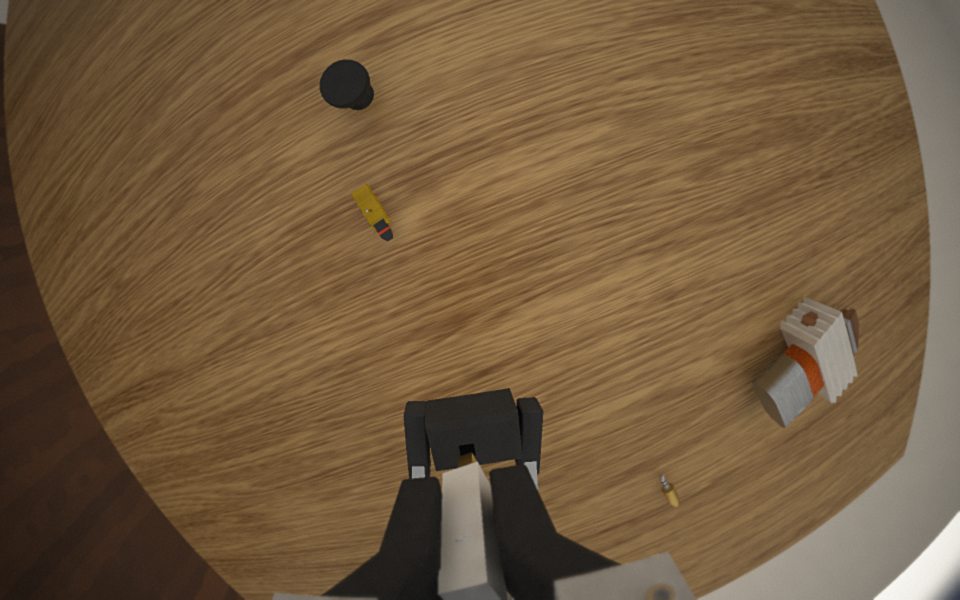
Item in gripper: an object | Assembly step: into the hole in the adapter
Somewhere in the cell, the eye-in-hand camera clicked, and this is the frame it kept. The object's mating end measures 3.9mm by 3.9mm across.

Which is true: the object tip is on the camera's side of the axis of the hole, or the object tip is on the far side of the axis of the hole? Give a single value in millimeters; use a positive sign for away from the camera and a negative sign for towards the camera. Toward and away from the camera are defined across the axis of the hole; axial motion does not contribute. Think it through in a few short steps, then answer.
Leading end at (467, 459), hole at (467, 450)
Gap along the axis ≈ 9.6 mm
Pushed straight in, it lands at (465, 439)
Its miss has a component of 11.0 px towards the camera
Scale that way ≈ 2.84 px/mm
Offset = 11.0 / 2.84 = 3.9 mm
=> -3.9
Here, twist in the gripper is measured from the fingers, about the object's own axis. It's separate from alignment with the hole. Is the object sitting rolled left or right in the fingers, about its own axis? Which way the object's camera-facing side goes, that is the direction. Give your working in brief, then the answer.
Across its leading end, its midline runs from (460, 462) to (474, 457)
Square in the fingers, that would run from (460, 460) to (475, 458)
So it's rolled about 15° left
=> left
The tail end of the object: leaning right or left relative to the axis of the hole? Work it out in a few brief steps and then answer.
Leading end at (467, 459)
30 mm back along its center line: (471, 546)
If it were straight, that would be at (477, 545)
The difference has a component of 6.0 px left
At about 5.05 px/mm, that's 6.0 / 5.05 = 1.2 mm
Its tail end leans asin(1.2 / 30) = 2° that way, so its leading end points right
=> left
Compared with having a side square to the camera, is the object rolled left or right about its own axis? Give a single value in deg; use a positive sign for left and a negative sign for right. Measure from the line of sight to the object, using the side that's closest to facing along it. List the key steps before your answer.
Across its leading end, its midline runs from (460, 462) to (474, 457)
Square to the camera, that would run from (460, 460) to (475, 459)
So it's rolled about 22° left
=> 22
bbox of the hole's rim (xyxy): [458, 443, 476, 457]
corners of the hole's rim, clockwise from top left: (458, 445), (473, 443), (476, 455), (460, 457)
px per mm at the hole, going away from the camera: 2.8
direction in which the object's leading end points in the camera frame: [-0.05, -0.26, 0.97]
